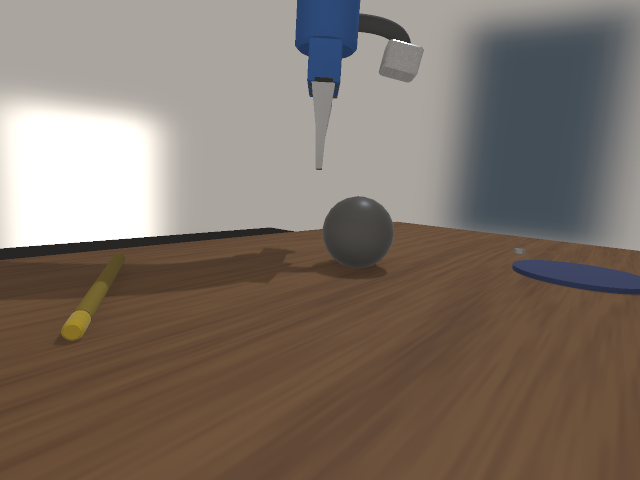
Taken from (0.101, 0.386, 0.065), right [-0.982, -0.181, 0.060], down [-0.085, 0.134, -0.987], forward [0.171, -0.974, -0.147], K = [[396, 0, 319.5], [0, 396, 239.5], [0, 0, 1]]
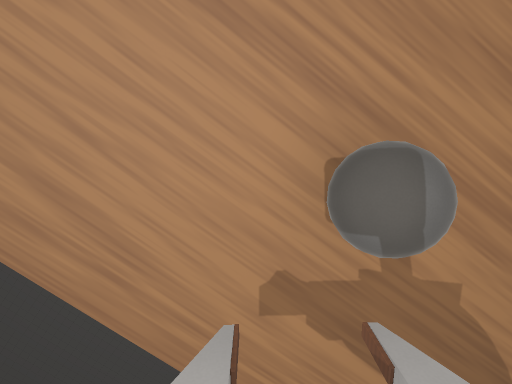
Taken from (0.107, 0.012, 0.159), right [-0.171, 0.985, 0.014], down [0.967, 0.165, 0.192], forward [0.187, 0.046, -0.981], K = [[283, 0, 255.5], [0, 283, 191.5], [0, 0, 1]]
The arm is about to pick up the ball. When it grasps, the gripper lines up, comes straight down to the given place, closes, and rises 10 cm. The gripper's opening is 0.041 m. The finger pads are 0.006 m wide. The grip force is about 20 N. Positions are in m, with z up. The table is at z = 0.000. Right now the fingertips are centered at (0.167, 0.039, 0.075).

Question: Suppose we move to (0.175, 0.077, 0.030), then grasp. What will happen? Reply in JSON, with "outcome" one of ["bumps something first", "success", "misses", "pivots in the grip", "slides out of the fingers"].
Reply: {"outcome": "misses"}
